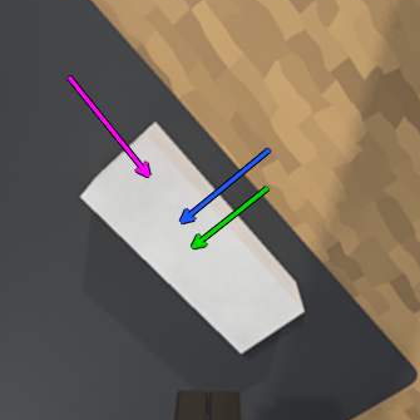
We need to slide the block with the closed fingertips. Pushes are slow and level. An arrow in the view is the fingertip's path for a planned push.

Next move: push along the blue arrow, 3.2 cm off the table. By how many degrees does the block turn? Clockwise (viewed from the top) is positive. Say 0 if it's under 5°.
-20
